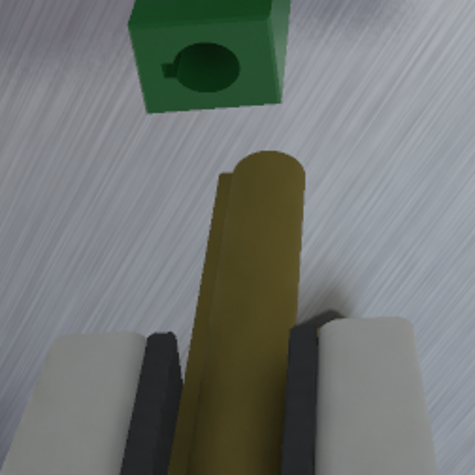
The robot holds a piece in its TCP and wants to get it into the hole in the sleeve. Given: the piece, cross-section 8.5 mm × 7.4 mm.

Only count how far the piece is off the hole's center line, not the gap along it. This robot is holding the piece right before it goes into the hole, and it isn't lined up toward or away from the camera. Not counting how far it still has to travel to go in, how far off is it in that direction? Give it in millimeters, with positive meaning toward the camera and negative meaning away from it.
+2 mm

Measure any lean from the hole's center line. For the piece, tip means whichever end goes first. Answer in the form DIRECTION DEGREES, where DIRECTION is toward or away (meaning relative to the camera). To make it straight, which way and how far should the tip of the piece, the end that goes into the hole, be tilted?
toward 3

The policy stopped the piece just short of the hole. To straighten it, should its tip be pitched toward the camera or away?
Its tip should be pitched toward the camera.

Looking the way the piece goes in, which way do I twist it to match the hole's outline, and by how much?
Counterclockwise, 3°

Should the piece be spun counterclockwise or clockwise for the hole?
Counterclockwise

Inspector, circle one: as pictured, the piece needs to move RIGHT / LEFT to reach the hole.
Left
